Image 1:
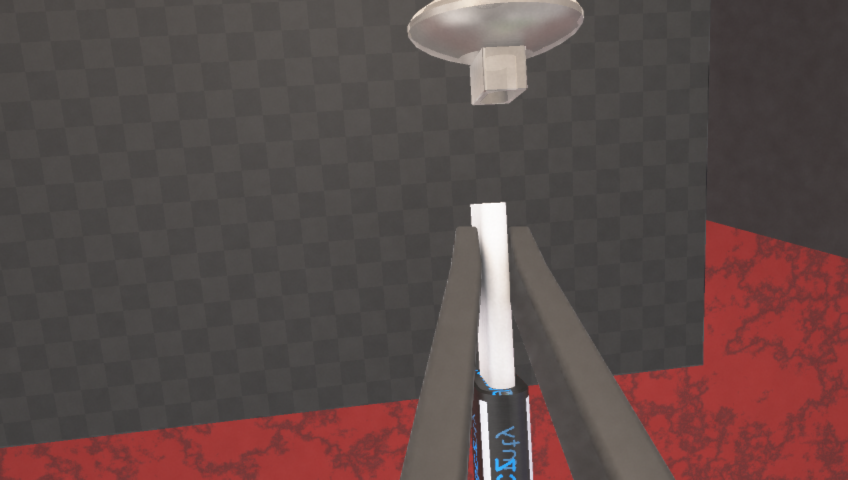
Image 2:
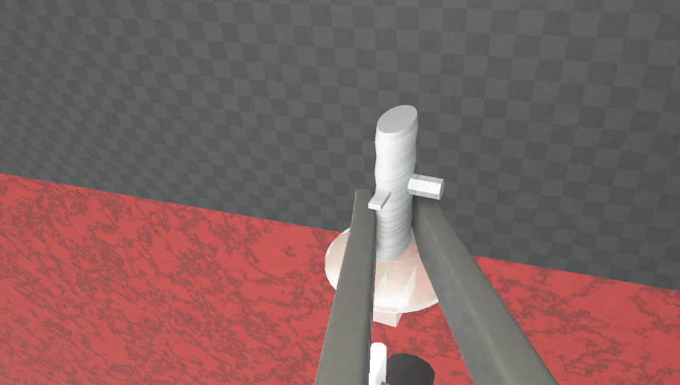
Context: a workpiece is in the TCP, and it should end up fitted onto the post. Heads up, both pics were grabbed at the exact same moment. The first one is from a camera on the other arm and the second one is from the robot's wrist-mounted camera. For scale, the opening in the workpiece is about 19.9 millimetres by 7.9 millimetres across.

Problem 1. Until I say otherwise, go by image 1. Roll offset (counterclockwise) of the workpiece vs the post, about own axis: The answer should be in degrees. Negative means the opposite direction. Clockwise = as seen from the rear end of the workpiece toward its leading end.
-2

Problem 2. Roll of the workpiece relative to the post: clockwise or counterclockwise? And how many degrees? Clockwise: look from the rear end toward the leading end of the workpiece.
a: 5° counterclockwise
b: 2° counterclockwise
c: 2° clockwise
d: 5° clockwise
c

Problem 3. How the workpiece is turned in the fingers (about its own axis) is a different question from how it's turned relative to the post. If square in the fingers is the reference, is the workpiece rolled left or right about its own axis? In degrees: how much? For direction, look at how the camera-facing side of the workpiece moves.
left, 25°

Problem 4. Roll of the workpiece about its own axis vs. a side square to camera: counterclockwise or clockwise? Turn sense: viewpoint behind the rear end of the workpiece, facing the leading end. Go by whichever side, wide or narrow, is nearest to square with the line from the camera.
counterclockwise

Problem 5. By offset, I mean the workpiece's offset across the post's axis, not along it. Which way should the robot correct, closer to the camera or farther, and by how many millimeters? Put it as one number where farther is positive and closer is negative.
-5.2 mm

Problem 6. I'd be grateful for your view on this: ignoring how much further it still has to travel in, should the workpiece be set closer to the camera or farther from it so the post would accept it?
closer
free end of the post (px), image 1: (487, 203)
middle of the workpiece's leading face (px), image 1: (497, 97)
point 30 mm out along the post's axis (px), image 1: (481, 87)
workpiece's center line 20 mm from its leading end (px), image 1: (493, 21)
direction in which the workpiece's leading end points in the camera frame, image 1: [0.06, 1.00, 0.05]
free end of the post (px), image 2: (373, 360)
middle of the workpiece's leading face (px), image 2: (391, 301)
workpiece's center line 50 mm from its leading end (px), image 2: (395, 180)
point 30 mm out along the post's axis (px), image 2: (373, 301)
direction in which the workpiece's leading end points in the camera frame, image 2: [0.03, 0.86, 0.52]
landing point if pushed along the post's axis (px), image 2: (389, 355)
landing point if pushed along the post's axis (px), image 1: (503, 202)

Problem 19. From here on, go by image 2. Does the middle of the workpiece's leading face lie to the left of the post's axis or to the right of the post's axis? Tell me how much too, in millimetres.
right, 6.2 mm

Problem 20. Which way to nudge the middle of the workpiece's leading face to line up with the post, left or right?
left
